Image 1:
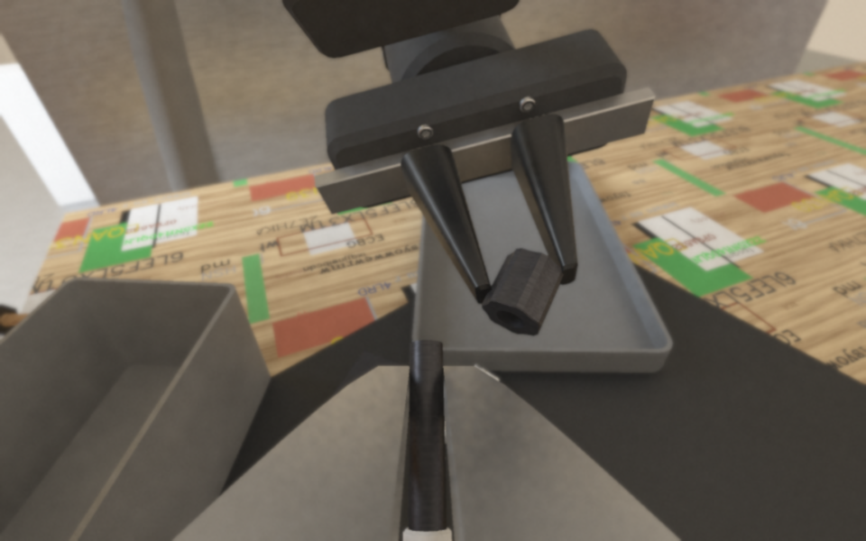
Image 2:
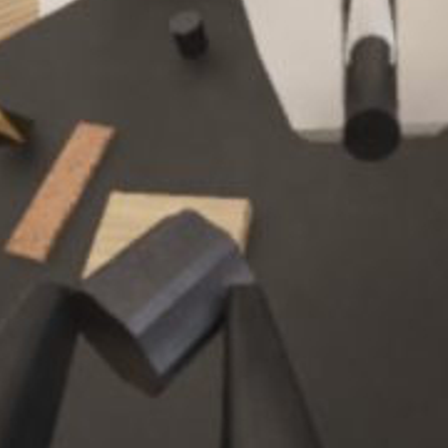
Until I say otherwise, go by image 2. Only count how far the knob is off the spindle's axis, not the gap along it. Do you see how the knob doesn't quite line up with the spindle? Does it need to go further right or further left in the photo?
It needs to go further right.
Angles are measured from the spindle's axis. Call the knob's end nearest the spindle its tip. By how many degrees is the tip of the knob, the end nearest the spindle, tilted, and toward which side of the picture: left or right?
26° to the right
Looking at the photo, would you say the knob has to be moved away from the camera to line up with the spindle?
No
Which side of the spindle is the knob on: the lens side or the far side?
the far side
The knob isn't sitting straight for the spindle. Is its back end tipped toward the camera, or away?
Away
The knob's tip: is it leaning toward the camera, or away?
toward
